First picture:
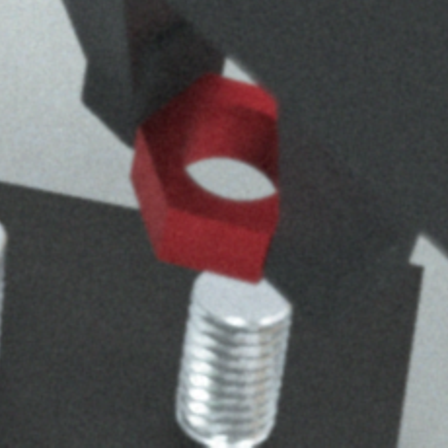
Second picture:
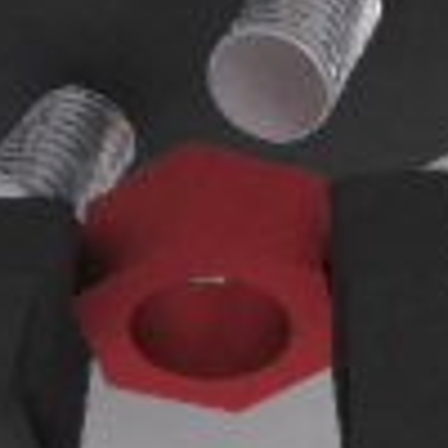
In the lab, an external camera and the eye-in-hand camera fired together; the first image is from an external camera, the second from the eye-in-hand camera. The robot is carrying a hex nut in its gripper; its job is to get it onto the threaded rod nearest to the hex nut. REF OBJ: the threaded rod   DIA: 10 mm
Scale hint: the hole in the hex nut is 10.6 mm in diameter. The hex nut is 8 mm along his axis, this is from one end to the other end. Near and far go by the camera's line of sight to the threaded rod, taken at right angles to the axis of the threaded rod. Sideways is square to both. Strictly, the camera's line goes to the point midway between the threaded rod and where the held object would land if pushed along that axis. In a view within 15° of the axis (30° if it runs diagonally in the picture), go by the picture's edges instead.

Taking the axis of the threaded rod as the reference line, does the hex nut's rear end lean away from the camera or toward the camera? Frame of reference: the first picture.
Toward
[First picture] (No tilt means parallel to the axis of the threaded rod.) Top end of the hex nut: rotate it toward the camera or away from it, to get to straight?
Away
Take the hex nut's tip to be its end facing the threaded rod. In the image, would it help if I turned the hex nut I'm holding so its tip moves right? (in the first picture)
Yes
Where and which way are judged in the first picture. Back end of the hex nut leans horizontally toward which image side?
Right
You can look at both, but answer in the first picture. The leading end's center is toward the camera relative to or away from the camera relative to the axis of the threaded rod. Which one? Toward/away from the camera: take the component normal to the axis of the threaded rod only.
Toward
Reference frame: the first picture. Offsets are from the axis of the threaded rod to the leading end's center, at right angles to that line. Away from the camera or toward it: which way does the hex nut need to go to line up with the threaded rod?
away
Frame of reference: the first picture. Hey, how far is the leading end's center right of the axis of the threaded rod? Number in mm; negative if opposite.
-3.0
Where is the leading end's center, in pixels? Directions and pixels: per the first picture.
(224, 204)
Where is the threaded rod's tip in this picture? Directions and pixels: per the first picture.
(243, 291)
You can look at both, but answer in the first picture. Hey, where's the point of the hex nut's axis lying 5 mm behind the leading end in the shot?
(232, 173)
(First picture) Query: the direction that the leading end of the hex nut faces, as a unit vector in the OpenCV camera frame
[-0.09, 0.64, 0.76]
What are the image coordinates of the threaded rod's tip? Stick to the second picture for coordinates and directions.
(268, 87)
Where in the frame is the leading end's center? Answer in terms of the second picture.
(216, 231)
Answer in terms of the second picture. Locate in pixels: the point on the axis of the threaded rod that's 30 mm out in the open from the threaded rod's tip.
(108, 344)
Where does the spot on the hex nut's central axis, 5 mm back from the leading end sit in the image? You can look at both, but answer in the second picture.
(213, 288)
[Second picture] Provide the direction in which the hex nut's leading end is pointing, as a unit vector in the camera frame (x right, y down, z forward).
[-0.05, -0.66, 0.75]
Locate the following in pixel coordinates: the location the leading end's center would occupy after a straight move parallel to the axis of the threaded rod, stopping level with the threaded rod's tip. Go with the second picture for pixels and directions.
(270, 140)
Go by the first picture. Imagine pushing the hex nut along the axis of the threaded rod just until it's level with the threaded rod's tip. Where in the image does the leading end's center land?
(209, 308)
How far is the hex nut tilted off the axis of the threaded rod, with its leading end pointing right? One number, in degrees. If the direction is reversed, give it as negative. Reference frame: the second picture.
-20
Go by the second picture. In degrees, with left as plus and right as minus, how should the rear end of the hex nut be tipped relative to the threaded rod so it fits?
+20°
